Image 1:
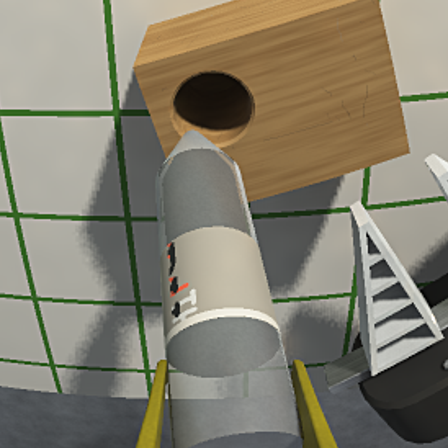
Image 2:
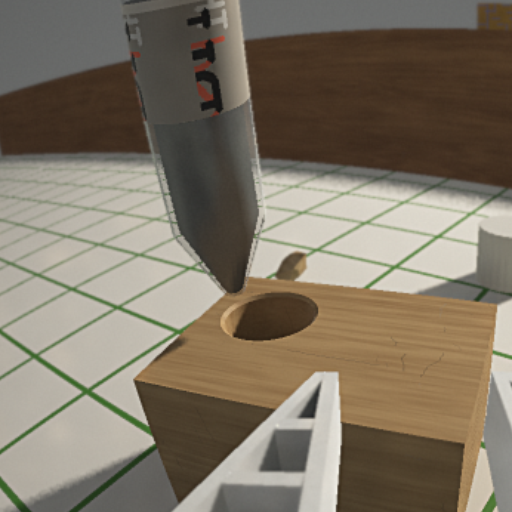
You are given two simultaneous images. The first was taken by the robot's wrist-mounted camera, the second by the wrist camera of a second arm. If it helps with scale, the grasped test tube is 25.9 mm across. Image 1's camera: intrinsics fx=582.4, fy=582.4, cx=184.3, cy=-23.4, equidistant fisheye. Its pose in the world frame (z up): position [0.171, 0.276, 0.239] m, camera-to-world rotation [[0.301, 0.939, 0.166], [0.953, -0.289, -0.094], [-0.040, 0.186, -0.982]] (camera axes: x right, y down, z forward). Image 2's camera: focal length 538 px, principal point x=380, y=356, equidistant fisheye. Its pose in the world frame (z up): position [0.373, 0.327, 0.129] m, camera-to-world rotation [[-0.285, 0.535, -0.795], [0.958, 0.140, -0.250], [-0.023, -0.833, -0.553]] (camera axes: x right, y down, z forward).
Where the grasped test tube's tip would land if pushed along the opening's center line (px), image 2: x=239, y=317
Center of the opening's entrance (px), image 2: x=269, y=314
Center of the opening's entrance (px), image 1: x=212, y=110
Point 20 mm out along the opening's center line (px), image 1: x=212, y=136
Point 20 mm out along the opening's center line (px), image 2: x=260, y=252
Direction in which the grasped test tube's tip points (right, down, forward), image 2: [0.02, 0.71, 0.70]
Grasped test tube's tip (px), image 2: x=234, y=289
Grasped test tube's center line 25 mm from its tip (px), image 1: x=199, y=185

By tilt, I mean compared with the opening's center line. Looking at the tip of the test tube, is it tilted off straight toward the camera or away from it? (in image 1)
Toward

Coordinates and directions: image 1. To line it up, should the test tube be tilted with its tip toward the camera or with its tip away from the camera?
Tilt it 9° with its tip away from the camera.
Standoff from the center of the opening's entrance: 9 mm

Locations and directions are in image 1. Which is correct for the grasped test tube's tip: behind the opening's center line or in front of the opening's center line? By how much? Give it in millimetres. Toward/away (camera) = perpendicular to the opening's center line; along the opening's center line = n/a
6 mm behind

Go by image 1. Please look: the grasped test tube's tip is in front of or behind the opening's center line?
Behind
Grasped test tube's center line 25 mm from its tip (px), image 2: x=217, y=215

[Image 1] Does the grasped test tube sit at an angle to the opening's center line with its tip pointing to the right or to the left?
Left
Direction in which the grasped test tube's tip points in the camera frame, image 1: [-0.07, -0.34, 0.94]
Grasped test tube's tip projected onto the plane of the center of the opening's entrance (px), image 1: x=192, y=126
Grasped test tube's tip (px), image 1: x=192, y=138
